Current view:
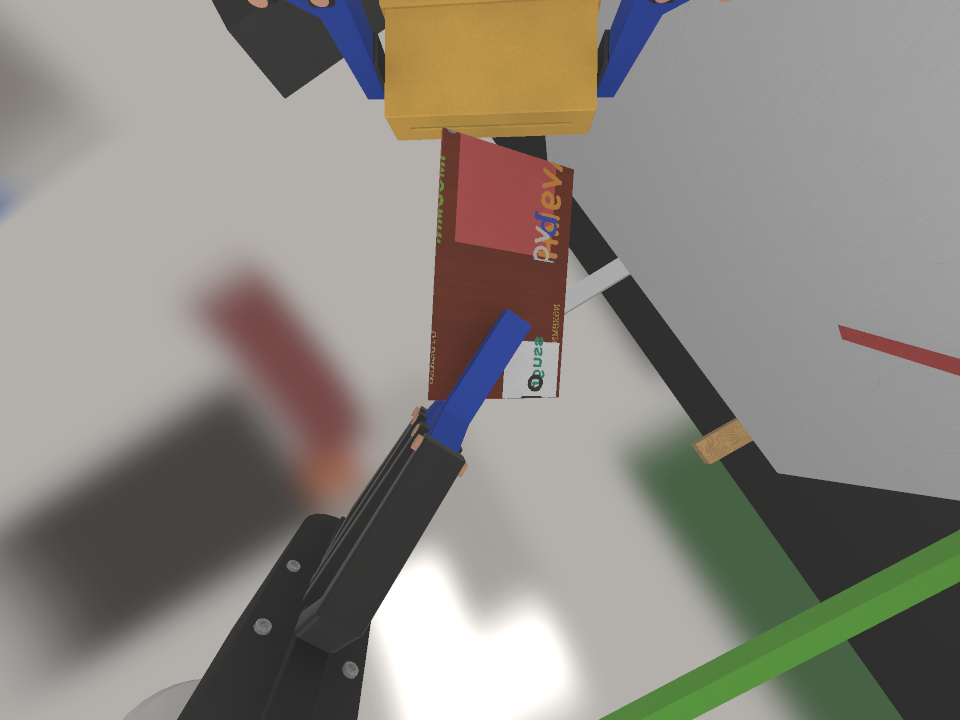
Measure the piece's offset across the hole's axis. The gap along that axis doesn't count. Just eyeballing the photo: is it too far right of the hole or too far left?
It's too far right.

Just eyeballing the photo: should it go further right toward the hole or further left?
It should go further left.

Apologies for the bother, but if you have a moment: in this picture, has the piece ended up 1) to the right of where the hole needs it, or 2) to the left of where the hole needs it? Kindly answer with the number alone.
1

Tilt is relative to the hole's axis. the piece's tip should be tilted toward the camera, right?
no

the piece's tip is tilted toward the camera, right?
yes

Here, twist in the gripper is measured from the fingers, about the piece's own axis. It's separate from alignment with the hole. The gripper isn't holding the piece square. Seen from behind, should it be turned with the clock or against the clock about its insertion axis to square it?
It should be turned against the clock.

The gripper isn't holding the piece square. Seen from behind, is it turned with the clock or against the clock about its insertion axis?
It's turned with the clock.

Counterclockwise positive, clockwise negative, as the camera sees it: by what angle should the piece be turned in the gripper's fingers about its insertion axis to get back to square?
21°

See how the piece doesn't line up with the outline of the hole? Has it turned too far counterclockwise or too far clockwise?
clockwise

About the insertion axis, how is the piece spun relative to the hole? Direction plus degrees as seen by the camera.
CW 35°

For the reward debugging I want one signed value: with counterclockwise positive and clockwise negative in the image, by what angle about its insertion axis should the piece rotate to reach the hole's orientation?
35°

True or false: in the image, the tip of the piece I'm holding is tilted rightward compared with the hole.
True

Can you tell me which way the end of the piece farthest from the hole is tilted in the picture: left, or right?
Left

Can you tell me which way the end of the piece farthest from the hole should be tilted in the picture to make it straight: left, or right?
Right
